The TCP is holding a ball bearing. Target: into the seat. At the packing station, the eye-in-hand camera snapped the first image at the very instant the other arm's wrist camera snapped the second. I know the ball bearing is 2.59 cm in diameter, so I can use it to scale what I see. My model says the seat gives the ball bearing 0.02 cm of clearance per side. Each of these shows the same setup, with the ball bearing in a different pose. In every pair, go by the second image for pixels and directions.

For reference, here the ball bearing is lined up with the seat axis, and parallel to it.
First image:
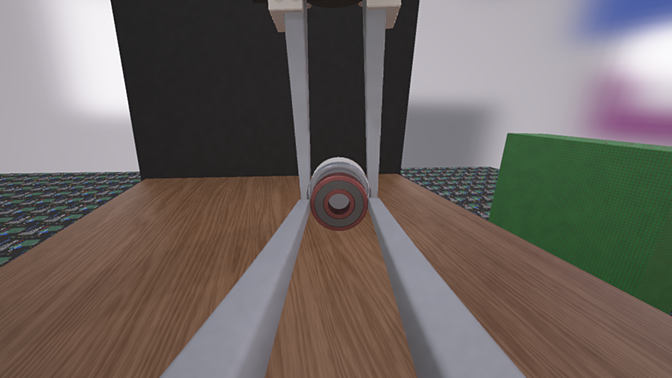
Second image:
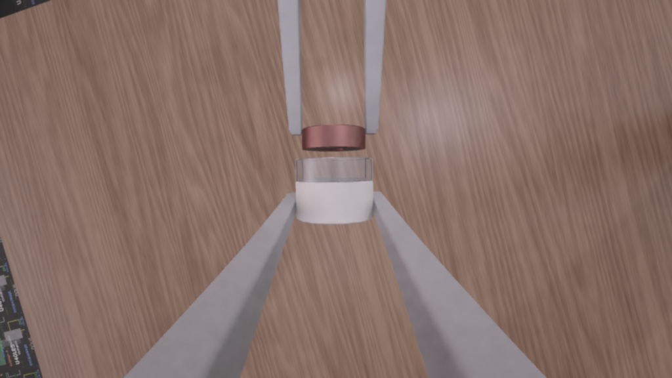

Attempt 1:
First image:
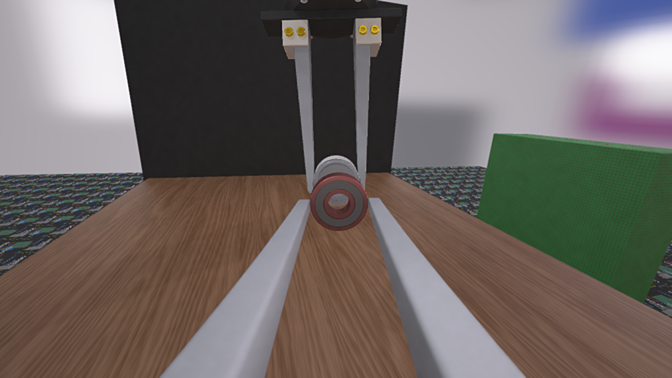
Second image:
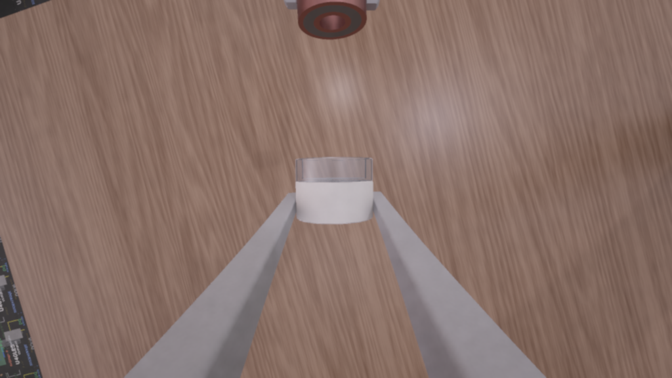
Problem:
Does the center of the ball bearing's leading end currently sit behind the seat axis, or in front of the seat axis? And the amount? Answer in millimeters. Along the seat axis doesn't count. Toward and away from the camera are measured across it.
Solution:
5.5 mm in front
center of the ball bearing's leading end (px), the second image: [332, 22]
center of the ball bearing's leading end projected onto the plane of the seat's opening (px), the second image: [334, 158]
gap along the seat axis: 50.9 mm

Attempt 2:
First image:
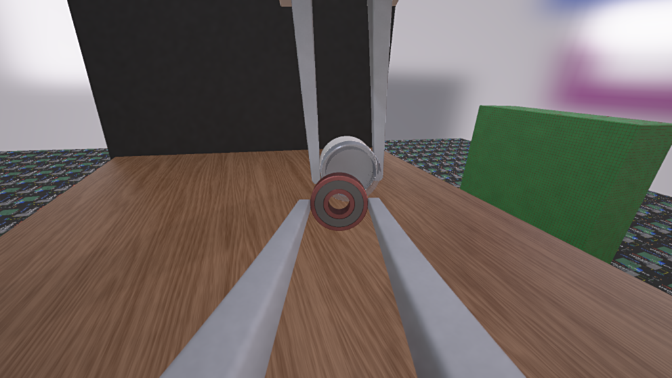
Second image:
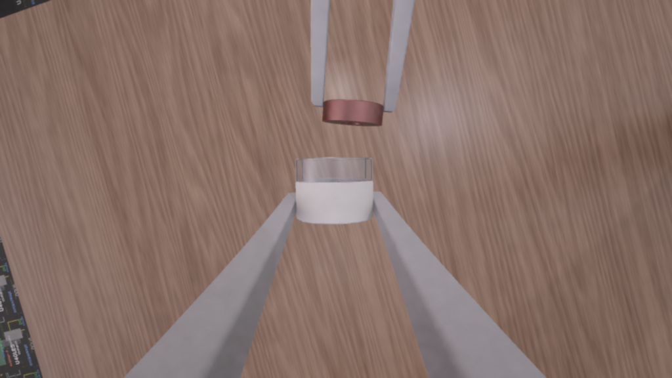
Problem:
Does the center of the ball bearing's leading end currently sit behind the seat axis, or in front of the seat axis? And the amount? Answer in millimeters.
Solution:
7.2 mm behind
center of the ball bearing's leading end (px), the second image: [351, 123]
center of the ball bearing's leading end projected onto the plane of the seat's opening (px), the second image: [352, 159]
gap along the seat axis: 15.5 mm

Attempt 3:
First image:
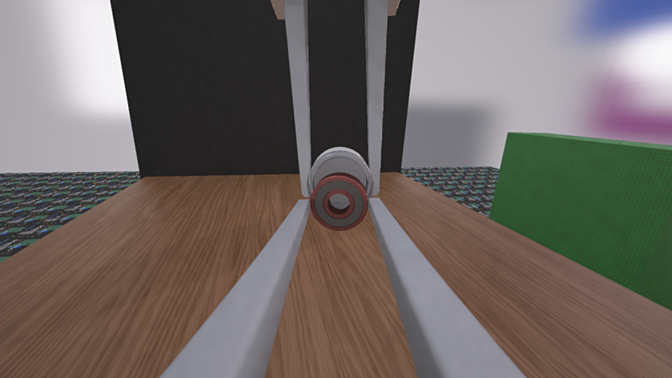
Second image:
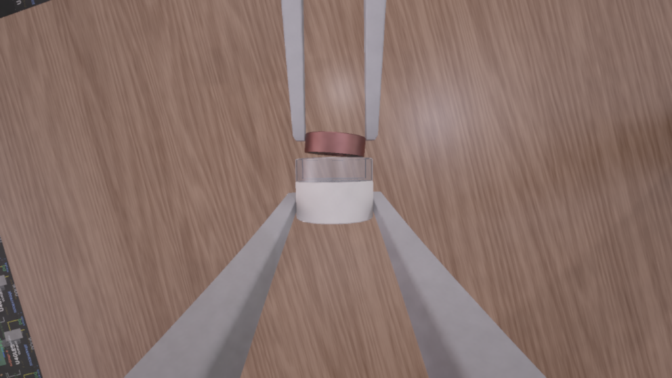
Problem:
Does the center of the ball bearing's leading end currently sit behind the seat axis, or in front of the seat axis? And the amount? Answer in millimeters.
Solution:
5.9 mm behind
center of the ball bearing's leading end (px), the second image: [334, 154]
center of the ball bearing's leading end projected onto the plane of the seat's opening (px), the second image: [334, 159]
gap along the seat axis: 2.1 mm

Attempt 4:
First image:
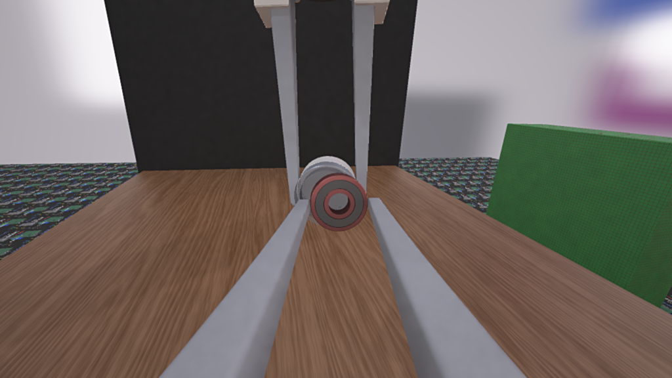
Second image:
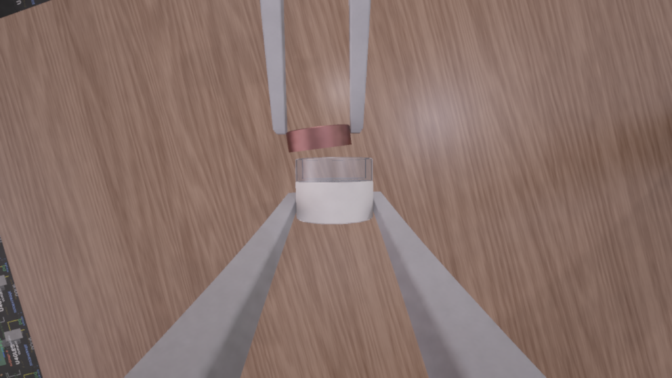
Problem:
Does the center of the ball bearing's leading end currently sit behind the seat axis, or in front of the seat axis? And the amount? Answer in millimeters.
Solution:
0.3 mm behind
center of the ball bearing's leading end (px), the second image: [320, 148]
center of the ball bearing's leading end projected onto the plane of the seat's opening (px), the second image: [320, 159]
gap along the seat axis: 4.3 mm
